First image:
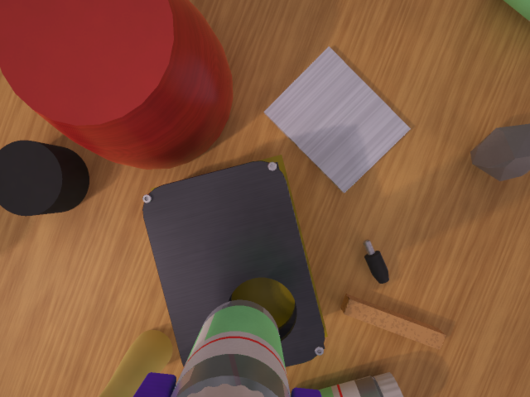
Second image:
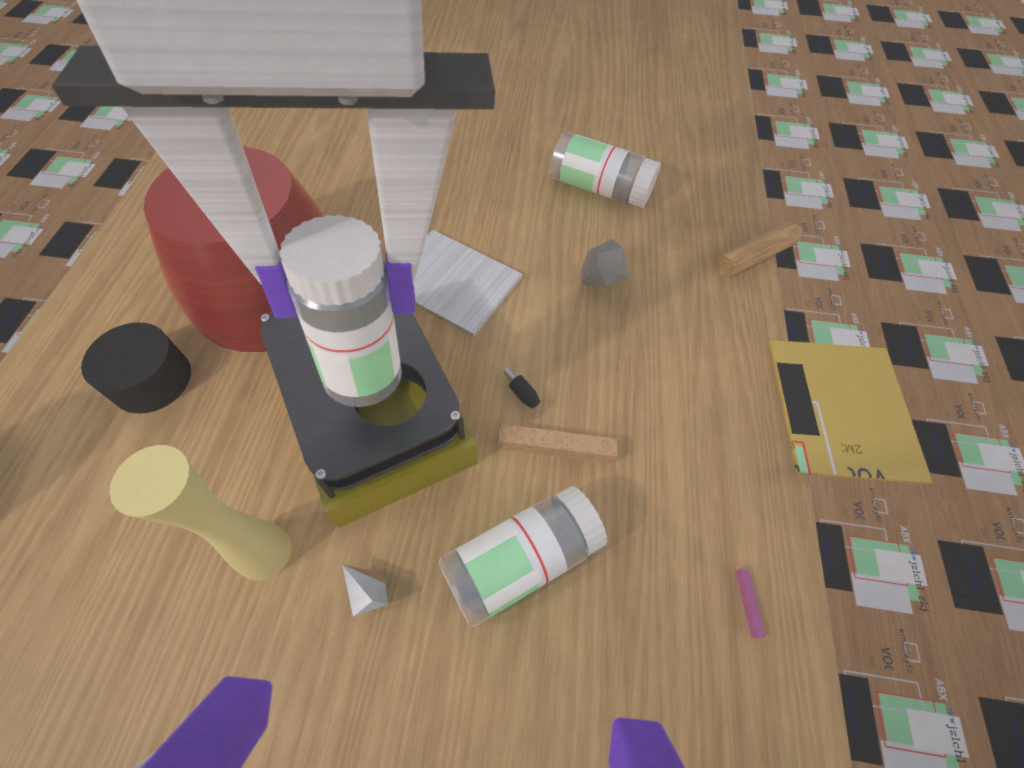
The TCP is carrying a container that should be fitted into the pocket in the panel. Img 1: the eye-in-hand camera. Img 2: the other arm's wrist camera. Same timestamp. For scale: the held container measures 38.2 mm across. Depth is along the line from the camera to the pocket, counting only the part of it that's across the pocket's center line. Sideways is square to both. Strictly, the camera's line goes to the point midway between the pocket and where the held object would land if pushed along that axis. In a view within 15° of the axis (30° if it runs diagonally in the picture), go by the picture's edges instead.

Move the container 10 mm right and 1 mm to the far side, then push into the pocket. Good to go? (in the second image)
No. Swing the container's tail end 4 deg left and 3 deg to the near side, pivoting on its leading end. Then make that move, and guide it straight in.
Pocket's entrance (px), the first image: (261, 312)
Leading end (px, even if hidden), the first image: (240, 338)
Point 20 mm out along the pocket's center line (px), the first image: (259, 328)
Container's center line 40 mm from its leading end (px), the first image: (234, 385)
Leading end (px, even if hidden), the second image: (362, 376)
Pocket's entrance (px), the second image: (389, 392)
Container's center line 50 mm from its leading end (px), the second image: (345, 308)
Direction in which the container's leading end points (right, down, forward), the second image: [-0.06, 0.57, 0.82]
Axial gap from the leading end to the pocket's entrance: 25 mm
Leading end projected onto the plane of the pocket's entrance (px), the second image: (372, 400)
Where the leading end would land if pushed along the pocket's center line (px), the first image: (245, 316)

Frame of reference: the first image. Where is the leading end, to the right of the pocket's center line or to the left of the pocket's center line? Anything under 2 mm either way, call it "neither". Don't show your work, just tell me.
Left

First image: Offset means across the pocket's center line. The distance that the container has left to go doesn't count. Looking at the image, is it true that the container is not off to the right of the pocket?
Yes
